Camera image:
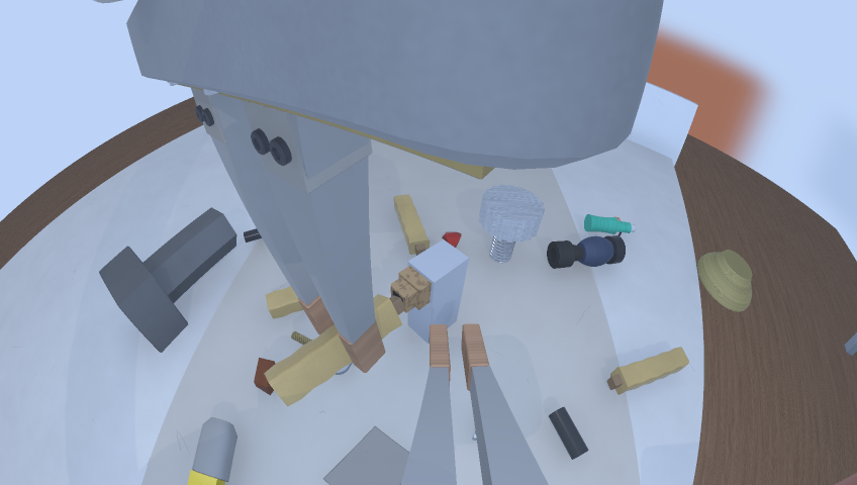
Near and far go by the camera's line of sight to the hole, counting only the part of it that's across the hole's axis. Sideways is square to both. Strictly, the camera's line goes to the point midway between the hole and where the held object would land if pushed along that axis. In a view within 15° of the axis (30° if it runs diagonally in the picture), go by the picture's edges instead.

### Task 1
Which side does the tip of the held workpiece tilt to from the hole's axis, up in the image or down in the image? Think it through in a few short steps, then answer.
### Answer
Tip at (399, 302)
50 mm back along its center line: (319, 359)
If it were straight, that would be at (317, 356)
The difference has a component of 3.2 px down in the image
At about 2.16 px/mm, that's 3.2 / 2.16 = 1.5 mm
Its rear end leans asin(1.5 / 50) = 2° that way, so its tip points up in the image
=> up
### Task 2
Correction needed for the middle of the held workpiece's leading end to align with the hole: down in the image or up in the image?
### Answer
up
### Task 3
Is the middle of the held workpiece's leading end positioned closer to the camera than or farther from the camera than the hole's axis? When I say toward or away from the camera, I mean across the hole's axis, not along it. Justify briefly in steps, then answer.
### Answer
Tip at (399, 302), hole at (397, 299)
Gap along the axis ≈ 2.0 mm
Pushed straight in, it lands at (402, 300)
Its miss has a component of 3.0 px closer to the camera
Scale that way ≈ 0.74 px/mm
Offset = 3.0 / 0.74 = 4.1 mm
=> closer
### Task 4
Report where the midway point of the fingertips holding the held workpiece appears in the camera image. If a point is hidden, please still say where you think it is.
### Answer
(350, 342)
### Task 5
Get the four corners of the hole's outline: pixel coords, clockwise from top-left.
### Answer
(392, 289), (403, 299), (403, 309), (392, 299)
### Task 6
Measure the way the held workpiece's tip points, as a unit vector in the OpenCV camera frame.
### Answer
[0.71, -0.47, 0.53]
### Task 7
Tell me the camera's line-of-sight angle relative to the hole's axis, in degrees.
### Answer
67°
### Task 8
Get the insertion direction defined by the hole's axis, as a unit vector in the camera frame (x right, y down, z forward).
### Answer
[0.72, -0.44, 0.54]
